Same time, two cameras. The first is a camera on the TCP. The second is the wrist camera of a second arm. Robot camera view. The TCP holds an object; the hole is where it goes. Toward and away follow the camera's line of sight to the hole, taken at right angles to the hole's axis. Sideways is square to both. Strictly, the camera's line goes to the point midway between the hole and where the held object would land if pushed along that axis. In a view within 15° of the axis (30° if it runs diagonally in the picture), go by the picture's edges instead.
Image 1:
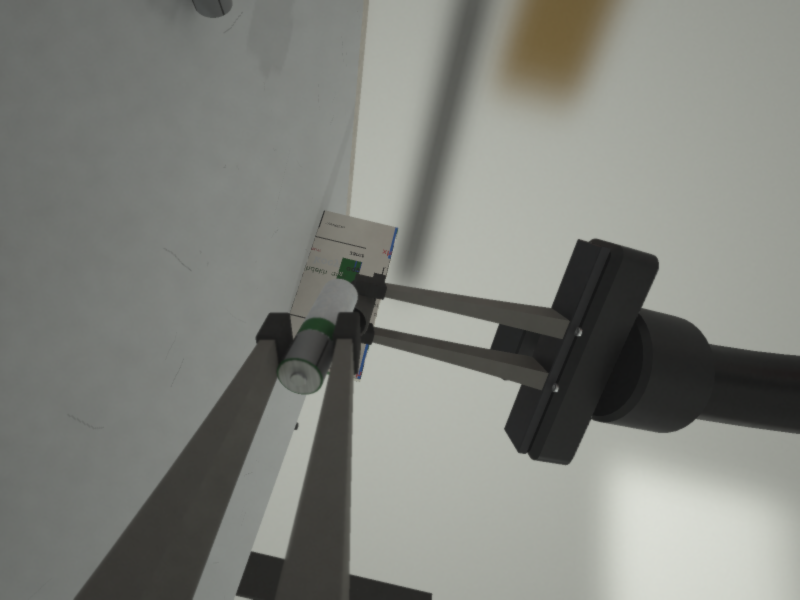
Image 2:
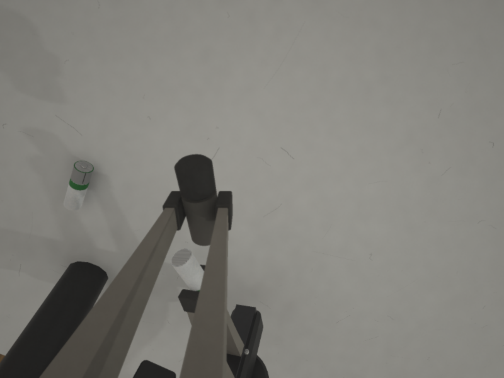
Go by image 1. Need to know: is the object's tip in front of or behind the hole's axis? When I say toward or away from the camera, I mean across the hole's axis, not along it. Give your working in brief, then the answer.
Image 1: leading end at (340, 294), hole at (349, 322)
Image 2: leading end at (180, 257), hole at (207, 234)
Let g be the gap along the axis, d the offset away from image 1's camera, and s the offset to the right in image 1
s ≈ -8.9 mm
In image 1 it looks -8.9 mm out along the axis: 0.39 g + 0.92 d + 0.05 s = -8.9
In image 2 it looks 10.4 mm out along the axis: 0.72 g + 0.05 d + 0.69 s = 10.4
Solving: g = 24.3 mm, d = -19.5 mm
=> In front

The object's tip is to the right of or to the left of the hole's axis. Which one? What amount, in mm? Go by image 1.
8.9 mm left

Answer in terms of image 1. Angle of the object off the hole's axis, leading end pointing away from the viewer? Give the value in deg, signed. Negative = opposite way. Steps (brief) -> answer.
Leading end at (340, 294)
50 mm back along its center line: (299, 377)
If it were straight, that would be at (310, 346)
The difference has a component of 35.8 px away from the viewer
At about 3.04 px/mm, that's 35.8 / 3.04 = 11.8 mm
Its rear end leans asin(11.8 / 50) = 14° that way, so its leading end points toward the viewer
=> -14
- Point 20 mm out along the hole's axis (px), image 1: (342, 339)
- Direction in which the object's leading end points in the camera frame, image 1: [0.13, -0.51, 0.85]
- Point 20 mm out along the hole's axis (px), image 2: (211, 257)
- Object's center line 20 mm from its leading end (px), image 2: (193, 275)
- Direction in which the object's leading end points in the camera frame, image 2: [-0.28, -0.77, -0.58]
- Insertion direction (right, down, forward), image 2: [-0.04, -0.81, -0.58]
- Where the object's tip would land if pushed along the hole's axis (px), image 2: (172, 229)
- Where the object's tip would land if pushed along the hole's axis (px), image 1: (349, 278)
